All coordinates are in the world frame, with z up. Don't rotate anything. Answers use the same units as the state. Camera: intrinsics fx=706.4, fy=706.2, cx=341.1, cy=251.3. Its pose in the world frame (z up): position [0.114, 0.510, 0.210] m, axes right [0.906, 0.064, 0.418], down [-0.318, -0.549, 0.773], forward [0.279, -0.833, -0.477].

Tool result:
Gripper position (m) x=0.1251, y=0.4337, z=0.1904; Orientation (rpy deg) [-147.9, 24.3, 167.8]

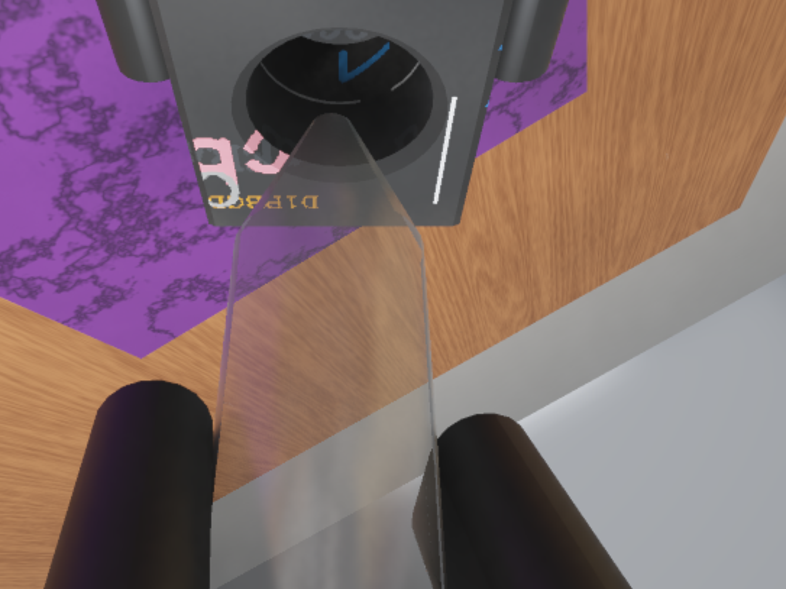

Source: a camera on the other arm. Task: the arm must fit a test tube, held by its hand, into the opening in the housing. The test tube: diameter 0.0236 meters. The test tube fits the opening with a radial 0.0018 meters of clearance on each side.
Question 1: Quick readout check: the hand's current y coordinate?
0.4337

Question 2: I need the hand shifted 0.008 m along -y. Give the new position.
x=0.1251, y=0.4257, z=0.1904

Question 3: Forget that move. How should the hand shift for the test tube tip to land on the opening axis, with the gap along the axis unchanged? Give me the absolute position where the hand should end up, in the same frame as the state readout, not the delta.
x=0.1261, y=0.4334, z=0.1909
